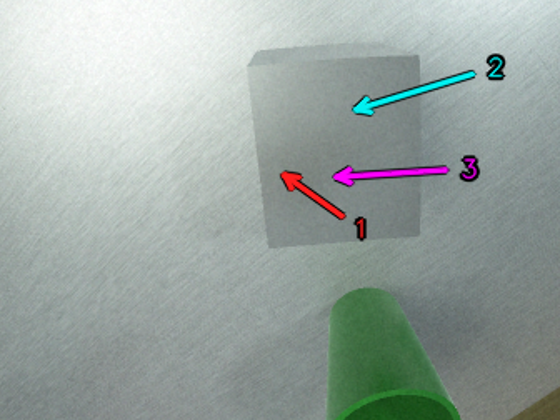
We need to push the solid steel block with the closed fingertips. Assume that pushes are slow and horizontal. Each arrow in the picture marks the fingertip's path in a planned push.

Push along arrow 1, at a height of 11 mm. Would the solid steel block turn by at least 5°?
Yes
